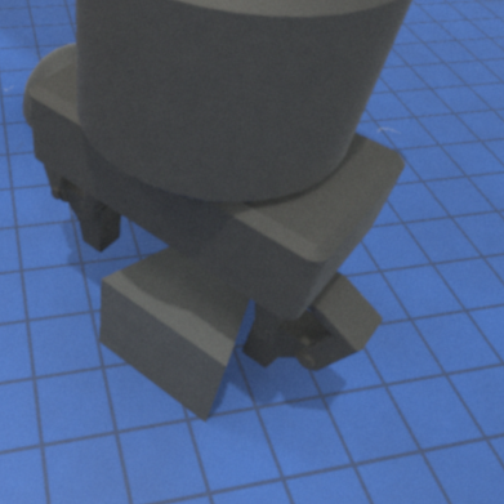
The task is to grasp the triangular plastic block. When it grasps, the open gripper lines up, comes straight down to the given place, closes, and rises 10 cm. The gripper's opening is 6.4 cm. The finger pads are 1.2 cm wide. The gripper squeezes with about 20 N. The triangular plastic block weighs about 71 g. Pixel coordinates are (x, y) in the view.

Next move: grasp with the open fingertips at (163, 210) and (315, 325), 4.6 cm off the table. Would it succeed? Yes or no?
No
